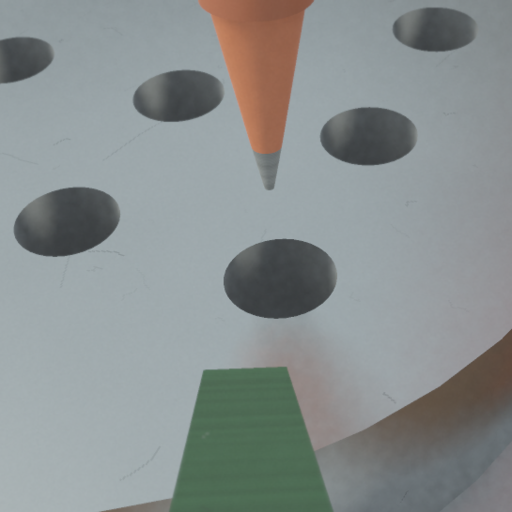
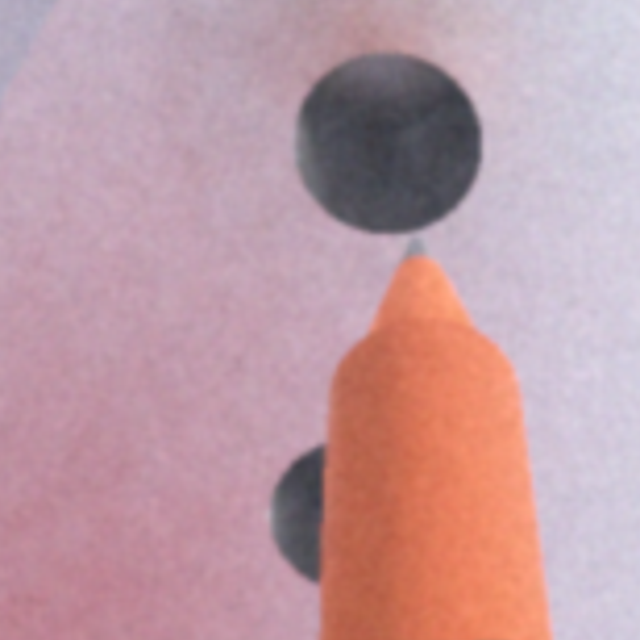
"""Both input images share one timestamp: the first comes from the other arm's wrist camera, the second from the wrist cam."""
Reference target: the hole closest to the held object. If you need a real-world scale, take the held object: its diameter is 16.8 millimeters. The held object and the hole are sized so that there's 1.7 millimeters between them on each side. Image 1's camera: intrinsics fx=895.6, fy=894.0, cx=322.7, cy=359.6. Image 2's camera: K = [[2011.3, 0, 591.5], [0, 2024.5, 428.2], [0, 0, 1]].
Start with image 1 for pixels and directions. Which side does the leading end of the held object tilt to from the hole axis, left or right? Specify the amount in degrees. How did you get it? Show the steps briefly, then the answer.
Leading end at (269, 187)
20 mm back along its center line: (262, 77)
If it were straight, that would be at (258, 82)
The difference has a component of 4.3 px right
At about 6.57 px/mm, that's 4.3 / 6.57 = 0.7 mm
Its back end leans asin(0.7 / 20) = 2° that way, so its leading end points left
Answer: left, 2°
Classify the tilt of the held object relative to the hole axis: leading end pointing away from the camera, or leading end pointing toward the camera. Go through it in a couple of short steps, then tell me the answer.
Leading end at (269, 187)
20 mm back along its center line: (262, 77)
If it were straight, that would be at (258, 82)
The difference has a component of 5.0 px away from the camera
At about 3.63 px/mm, that's 5.0 / 3.63 = 1.4 mm
Its back end leans asin(1.4 / 20) = 4° that way, so its leading end points toward the camera
Answer: toward
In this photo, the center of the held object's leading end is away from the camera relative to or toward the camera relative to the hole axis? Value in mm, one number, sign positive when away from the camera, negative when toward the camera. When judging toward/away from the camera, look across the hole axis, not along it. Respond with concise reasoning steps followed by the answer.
Image 1: leading end at (269, 187), hole at (280, 277)
Image 2: leading end at (417, 245), hole at (388, 145)
Let g be the gap along the axis, d the offset away from image 1's camera, and s the offset to the right in image 1
s ≈ -0.3 mm
In image 1 it looks 15.2 mm out along the axis: 0.72 g + 0.69 d = 15.2
In image 2 it looks 10.0 mm out along the axis: 0.3 g + 0.88 d + 0.36 s = 10.0
Solving: g = 15.0 mm, d = 6.4 mm
Answer: +6.4
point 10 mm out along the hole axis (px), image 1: (275, 234)
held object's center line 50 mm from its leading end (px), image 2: (429, 510)
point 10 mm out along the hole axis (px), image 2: (389, 175)
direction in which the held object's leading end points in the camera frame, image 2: [-0.09, -0.50, 0.86]
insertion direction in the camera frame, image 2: [-0.10, -0.43, 0.90]
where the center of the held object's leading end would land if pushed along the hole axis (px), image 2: (414, 195)
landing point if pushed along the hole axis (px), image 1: (276, 253)
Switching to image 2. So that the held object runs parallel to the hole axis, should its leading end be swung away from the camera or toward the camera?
away
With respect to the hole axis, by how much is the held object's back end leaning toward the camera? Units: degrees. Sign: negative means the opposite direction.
-4
